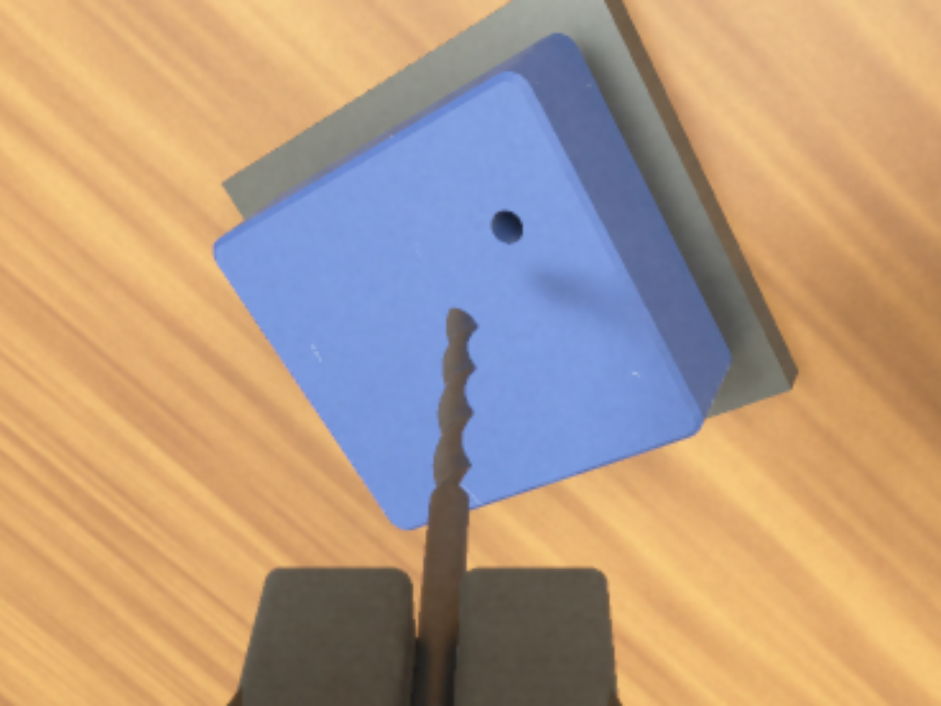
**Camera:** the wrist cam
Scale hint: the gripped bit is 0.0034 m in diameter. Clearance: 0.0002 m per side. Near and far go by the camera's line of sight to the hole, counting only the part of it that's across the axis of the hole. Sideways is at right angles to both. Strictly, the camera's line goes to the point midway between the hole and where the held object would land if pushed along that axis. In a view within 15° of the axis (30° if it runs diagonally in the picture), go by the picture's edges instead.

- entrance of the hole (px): (507, 227)
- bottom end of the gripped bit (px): (462, 318)
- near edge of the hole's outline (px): (517, 215)
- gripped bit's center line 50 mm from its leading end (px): (439, 639)
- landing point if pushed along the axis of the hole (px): (510, 264)
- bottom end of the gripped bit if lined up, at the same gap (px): (458, 278)
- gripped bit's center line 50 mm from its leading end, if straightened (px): (210, 602)
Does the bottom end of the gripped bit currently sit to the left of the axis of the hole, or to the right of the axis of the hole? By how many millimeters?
right, 3.1 mm
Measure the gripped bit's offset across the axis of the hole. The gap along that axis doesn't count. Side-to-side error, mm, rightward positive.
3.1 mm
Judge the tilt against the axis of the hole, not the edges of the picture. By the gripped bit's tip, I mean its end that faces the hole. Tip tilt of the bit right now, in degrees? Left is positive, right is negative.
+16°
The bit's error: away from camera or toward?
Away from the camera.
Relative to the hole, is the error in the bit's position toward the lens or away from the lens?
Away from the lens
